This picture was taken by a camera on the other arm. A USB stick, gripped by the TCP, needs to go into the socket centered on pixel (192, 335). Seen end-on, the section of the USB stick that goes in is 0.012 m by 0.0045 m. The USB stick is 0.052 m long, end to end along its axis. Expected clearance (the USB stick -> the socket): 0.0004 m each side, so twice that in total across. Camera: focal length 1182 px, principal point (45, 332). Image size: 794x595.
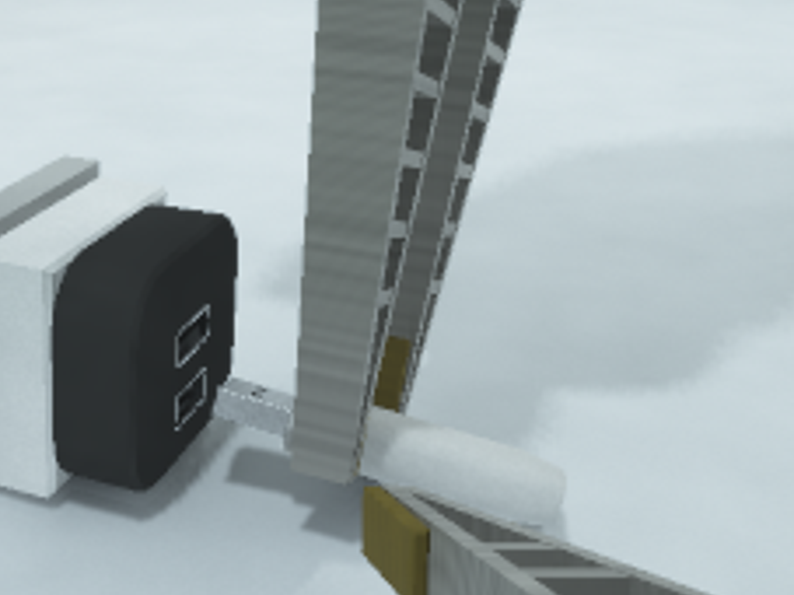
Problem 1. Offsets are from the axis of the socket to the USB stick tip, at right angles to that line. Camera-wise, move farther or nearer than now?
Nearer

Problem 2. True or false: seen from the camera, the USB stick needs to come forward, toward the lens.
True

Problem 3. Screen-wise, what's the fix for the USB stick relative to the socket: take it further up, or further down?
Take it further up on the screen.

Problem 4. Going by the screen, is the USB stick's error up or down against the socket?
The error is down on the screen.

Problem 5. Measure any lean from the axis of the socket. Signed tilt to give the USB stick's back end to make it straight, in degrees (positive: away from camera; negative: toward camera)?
-9°

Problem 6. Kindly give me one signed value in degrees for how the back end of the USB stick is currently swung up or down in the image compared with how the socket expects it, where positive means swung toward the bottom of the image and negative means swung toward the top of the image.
+5°
